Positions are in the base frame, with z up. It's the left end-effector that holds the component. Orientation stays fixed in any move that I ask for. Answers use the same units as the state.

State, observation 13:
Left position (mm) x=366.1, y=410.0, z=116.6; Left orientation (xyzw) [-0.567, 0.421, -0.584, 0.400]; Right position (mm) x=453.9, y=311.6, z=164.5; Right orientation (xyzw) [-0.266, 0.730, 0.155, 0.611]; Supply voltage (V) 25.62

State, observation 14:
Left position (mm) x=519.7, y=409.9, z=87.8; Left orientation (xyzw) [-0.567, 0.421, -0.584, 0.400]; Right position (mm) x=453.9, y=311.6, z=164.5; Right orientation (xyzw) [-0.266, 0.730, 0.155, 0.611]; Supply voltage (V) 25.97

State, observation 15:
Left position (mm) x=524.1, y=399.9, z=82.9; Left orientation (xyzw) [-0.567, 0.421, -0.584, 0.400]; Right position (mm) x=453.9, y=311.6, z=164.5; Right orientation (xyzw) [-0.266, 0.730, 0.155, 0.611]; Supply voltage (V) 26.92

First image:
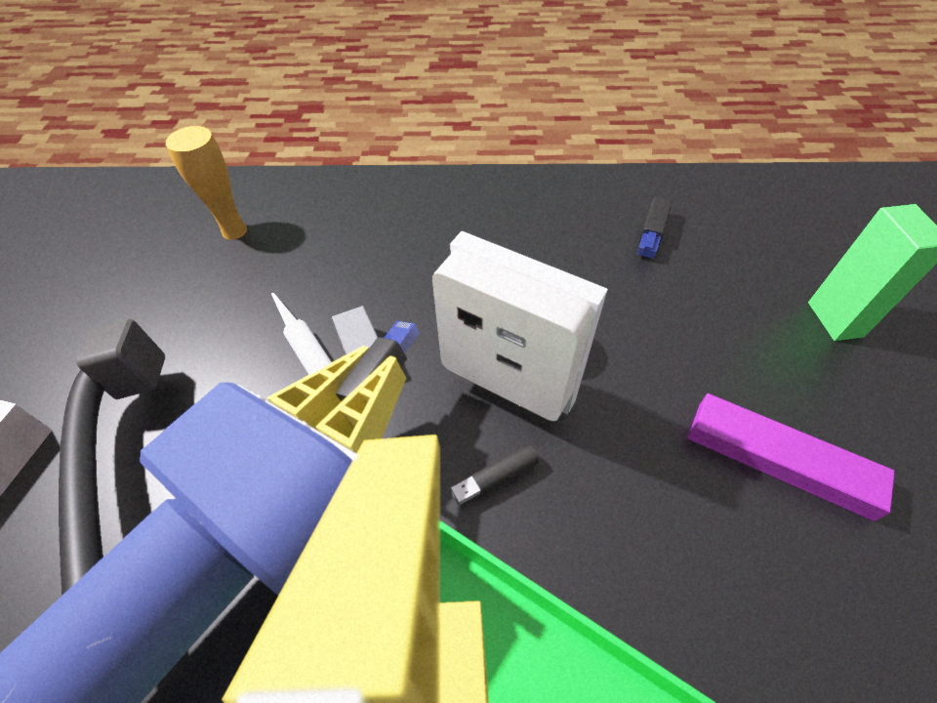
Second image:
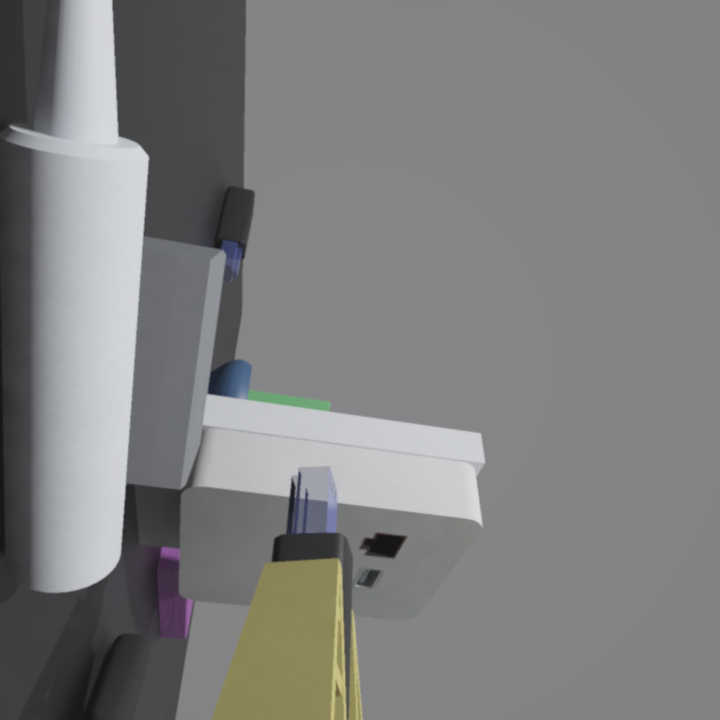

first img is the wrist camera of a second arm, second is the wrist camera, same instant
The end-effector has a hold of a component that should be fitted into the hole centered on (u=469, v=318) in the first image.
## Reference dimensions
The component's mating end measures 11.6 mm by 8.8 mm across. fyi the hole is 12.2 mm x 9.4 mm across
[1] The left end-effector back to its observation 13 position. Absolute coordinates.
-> x=366.1, y=410.0, z=116.6

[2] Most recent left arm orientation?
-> [-0.567, 0.421, -0.584, 0.400]
